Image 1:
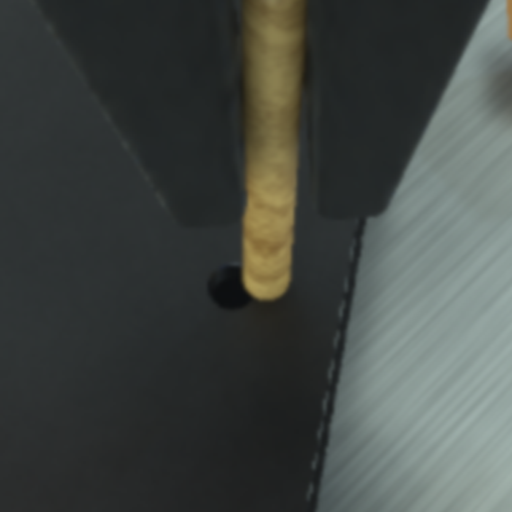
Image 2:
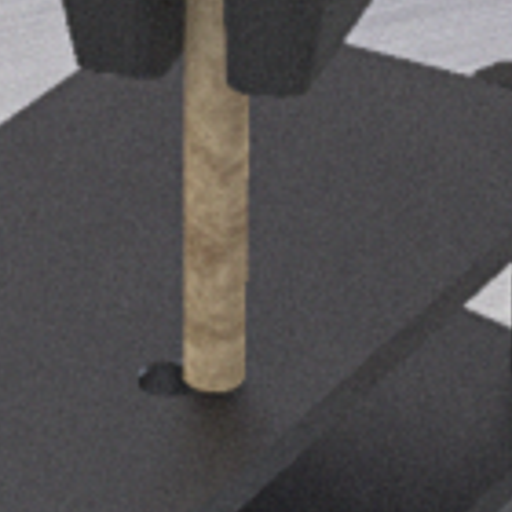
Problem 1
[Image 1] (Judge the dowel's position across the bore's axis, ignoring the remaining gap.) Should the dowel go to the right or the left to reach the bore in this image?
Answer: The left
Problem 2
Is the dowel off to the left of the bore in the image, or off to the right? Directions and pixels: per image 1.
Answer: It's off to the right.
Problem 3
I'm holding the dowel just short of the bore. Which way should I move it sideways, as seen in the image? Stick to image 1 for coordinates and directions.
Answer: Left.
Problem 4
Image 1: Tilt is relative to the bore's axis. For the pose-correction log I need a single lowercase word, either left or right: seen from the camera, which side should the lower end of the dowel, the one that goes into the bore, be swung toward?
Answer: right
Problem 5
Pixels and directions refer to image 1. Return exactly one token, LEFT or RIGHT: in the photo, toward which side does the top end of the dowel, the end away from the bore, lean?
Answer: RIGHT
